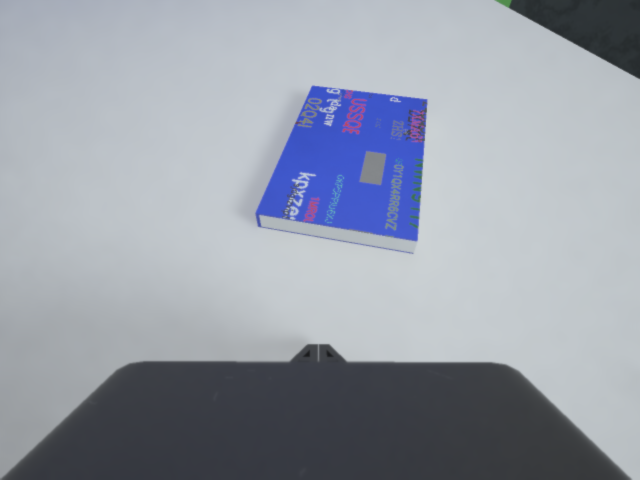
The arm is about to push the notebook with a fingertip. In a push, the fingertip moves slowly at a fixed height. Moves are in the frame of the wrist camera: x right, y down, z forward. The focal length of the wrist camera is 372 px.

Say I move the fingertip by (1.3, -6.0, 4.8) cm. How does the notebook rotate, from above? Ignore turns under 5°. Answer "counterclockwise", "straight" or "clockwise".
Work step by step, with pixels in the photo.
The push goes from (318, 350) to (343, 210).
In the photo, it goes mostly up.
The center of mass is at (353, 154).
The push's line passes through the center of mass.
Pushing up, through the center of mass, slides it with almost no turn.
Answer: straight

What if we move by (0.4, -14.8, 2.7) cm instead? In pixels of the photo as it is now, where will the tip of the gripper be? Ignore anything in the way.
(327, 20)
